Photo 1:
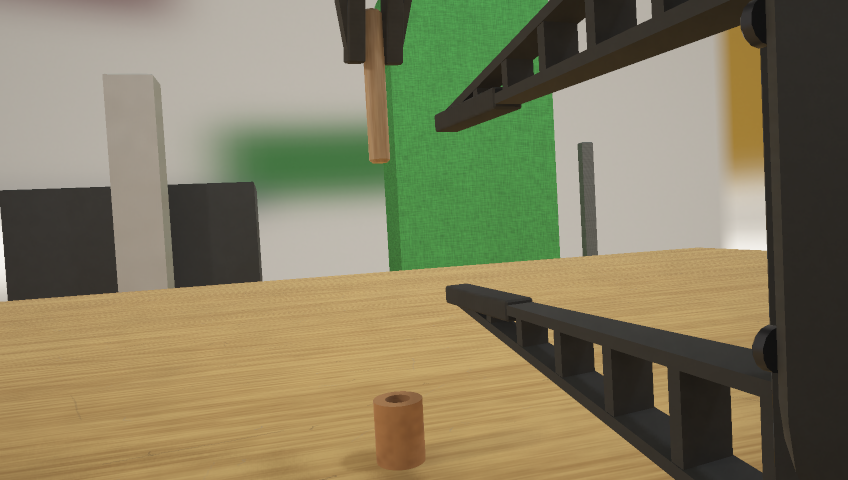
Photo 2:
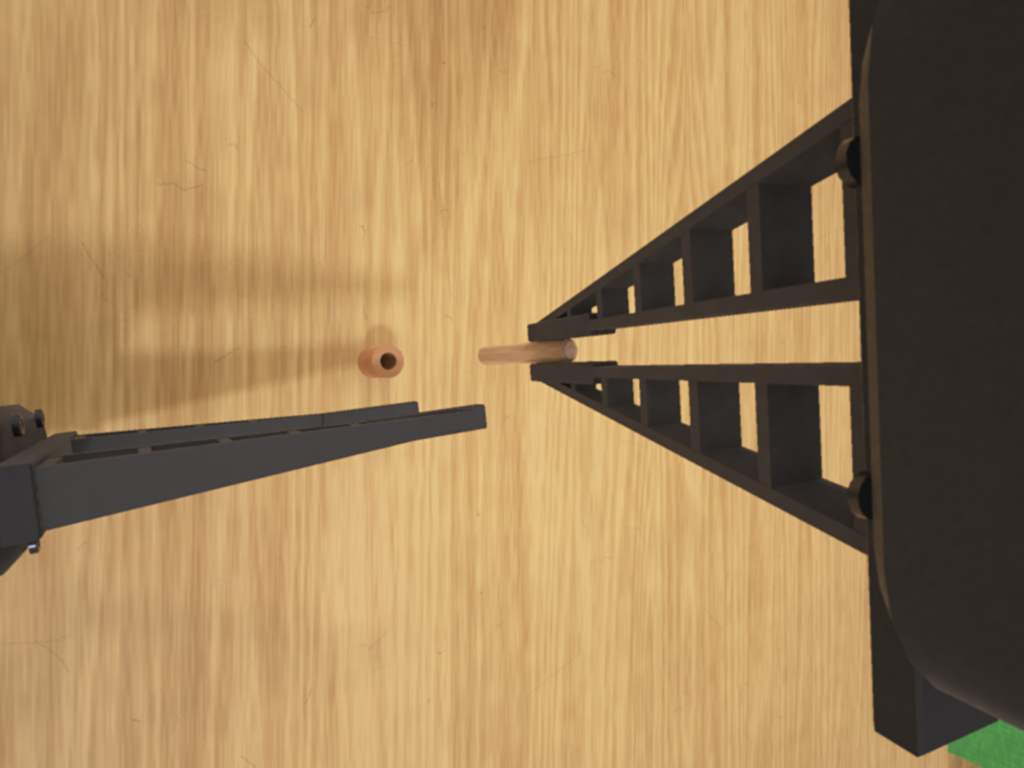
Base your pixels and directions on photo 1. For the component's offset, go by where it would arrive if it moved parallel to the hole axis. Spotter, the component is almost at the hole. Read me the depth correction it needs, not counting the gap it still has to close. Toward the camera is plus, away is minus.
+5.8 mm

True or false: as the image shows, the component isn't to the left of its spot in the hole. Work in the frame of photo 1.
False

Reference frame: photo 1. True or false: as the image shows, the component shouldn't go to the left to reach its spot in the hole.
True
